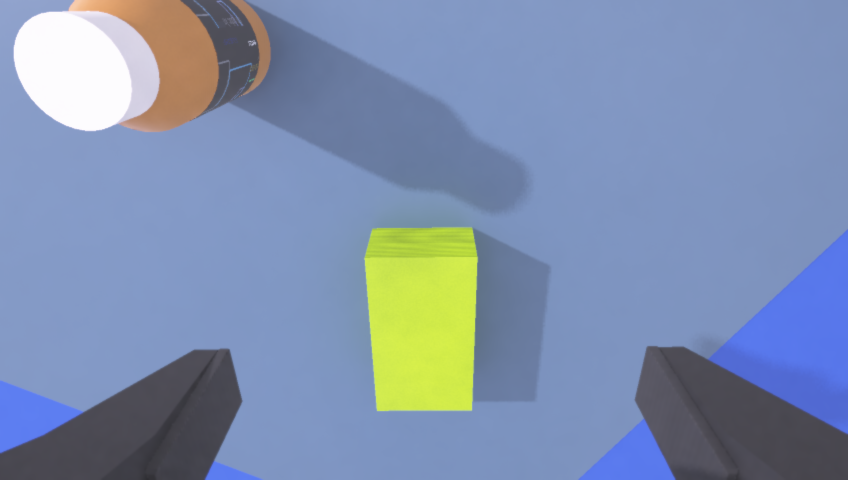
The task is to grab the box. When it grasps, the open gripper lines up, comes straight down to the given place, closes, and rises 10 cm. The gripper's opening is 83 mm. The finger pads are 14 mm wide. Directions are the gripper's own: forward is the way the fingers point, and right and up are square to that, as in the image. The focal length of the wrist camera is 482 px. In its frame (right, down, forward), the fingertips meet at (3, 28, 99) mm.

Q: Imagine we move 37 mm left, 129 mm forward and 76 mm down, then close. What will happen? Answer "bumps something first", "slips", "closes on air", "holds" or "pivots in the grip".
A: bumps something first

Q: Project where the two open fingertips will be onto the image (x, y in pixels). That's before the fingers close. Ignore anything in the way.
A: (284, 317) and (444, 316)

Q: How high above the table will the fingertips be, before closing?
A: 10 mm

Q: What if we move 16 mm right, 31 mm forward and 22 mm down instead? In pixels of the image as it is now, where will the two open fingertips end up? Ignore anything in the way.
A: (345, 360) and (639, 359)

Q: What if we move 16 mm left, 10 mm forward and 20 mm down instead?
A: (205, 411) and (543, 409)

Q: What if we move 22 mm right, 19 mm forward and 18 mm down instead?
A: (359, 376) and (683, 375)

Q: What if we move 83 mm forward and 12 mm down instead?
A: (323, 245) and (547, 242)

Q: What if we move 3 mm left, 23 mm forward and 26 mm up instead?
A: (240, 216) and (606, 211)

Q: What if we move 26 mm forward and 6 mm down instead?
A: (277, 323) and (596, 320)

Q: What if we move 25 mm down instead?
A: (257, 458) and (620, 458)
